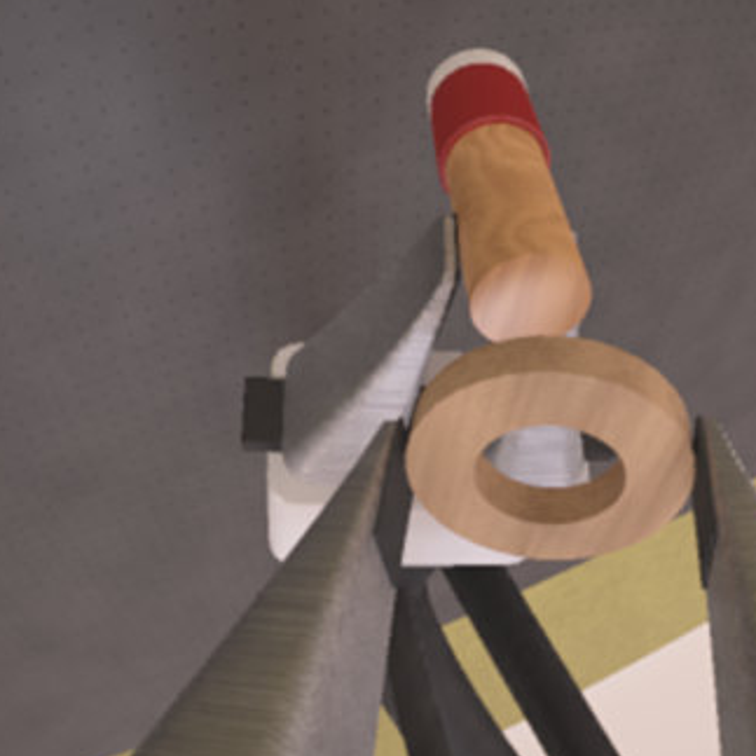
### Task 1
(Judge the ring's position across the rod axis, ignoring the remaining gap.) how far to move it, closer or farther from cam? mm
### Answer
closer, 17.9 mm

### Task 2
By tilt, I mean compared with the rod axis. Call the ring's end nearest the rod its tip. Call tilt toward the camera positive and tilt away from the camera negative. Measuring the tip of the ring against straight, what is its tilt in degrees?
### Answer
-6°

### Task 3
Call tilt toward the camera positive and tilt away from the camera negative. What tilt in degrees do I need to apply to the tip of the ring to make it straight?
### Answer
+6°

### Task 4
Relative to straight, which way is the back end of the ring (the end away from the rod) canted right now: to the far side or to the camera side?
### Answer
Camera side

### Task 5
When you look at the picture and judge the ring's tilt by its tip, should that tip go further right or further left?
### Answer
The tip should go further left.
